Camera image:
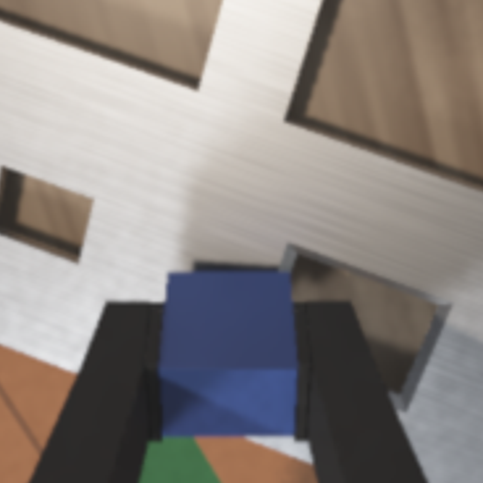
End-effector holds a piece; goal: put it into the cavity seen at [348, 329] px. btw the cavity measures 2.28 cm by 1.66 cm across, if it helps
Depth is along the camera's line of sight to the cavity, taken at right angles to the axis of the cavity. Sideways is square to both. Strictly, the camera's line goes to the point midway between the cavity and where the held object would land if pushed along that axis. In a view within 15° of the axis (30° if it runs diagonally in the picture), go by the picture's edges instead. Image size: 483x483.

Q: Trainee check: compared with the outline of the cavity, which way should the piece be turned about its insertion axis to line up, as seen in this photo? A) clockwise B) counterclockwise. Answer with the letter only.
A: A
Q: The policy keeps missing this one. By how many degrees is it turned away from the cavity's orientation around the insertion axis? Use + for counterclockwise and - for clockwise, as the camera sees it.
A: 15°
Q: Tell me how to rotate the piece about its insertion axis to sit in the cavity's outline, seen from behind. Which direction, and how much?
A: Clockwise, 15 degrees
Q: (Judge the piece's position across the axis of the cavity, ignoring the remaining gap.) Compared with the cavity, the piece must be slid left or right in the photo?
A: Right
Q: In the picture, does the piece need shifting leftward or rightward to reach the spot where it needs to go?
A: It needs shifting rightward.
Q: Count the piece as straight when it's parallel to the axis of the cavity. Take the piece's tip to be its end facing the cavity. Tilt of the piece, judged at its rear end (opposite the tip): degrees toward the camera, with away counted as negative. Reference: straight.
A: -7°
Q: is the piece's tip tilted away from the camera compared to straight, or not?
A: no
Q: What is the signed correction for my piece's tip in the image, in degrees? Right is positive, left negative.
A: 17°
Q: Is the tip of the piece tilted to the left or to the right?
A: The tip is tilted to the left.
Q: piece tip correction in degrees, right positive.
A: 17
